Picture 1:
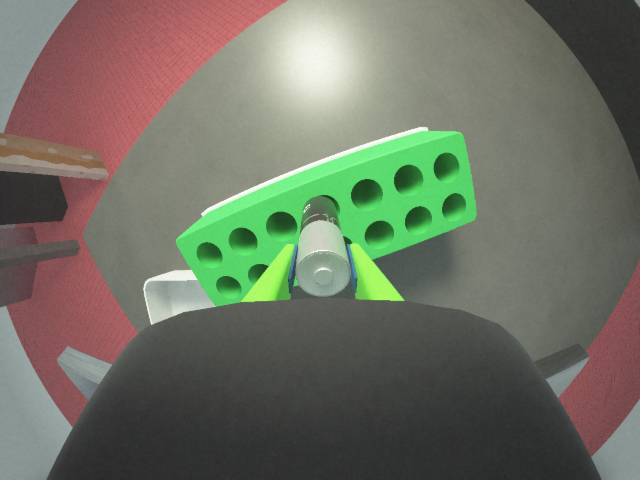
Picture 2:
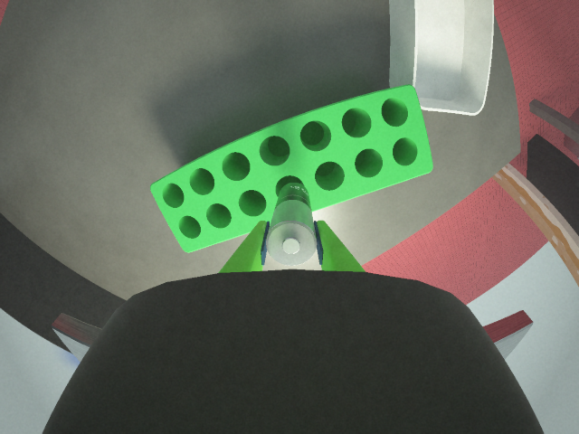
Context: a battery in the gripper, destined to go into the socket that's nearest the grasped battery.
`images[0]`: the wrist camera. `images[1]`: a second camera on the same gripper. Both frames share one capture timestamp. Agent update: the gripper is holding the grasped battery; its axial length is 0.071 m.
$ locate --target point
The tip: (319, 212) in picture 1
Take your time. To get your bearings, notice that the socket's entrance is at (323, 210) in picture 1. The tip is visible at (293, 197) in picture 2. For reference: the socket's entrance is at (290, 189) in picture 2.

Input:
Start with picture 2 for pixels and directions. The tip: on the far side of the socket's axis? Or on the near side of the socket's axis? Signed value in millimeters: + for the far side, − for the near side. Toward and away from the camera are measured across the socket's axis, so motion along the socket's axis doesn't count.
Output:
2

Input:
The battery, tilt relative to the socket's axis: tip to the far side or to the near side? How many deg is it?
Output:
far side, 2°

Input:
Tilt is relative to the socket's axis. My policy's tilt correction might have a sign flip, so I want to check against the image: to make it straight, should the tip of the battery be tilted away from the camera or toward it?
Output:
The tip should be tilted toward the camera.

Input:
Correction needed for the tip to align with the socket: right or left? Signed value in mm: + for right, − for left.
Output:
-3

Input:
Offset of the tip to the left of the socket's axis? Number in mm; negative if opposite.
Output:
-3

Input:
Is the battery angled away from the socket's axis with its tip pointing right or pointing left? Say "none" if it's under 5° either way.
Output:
none

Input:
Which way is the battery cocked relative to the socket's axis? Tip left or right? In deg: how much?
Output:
0°

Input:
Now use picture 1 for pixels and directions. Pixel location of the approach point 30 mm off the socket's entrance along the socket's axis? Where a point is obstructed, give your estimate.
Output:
(325, 226)

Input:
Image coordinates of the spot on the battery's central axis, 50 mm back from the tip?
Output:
(321, 250)

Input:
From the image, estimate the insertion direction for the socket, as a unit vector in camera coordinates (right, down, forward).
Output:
[-0.03, -0.40, 0.92]

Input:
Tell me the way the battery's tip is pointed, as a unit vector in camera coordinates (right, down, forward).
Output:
[-0.02, -0.43, 0.90]

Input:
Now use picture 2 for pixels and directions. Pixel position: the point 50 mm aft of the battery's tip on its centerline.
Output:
(292, 225)

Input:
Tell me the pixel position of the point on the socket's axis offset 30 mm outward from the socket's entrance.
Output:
(288, 204)

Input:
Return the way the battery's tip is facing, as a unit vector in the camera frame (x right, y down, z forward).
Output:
[0.03, -0.36, 0.93]

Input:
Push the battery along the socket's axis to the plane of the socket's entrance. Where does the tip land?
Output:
(294, 192)

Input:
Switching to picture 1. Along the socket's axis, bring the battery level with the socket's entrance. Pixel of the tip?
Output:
(319, 207)

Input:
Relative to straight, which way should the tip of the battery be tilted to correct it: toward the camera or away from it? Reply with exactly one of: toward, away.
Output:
away

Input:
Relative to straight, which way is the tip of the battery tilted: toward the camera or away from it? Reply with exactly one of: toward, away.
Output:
toward
